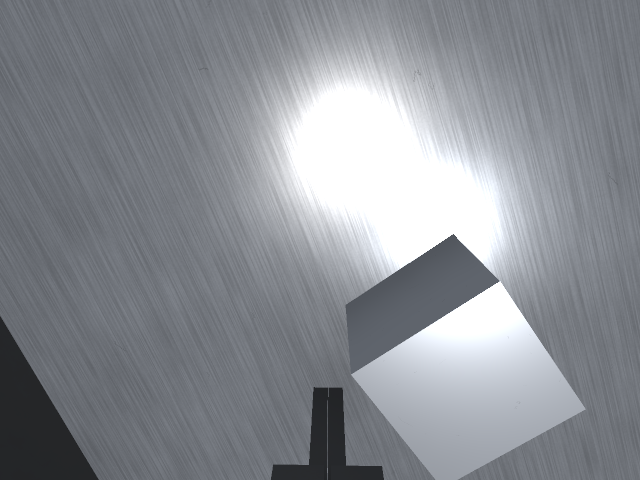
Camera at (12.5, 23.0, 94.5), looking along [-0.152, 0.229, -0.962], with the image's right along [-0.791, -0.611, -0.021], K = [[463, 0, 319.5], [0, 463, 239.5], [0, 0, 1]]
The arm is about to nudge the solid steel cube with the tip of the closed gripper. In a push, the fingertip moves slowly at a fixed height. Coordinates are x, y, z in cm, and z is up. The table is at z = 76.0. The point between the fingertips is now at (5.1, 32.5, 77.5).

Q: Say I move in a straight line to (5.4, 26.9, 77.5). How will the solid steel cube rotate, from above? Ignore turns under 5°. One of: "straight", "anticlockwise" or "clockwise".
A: clockwise

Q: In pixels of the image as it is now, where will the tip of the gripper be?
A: (409, 304)

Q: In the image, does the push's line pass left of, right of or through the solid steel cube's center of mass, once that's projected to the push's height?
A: Left of it

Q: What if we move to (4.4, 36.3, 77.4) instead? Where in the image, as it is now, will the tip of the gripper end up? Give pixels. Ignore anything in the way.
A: (289, 469)

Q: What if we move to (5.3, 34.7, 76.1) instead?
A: (297, 414)
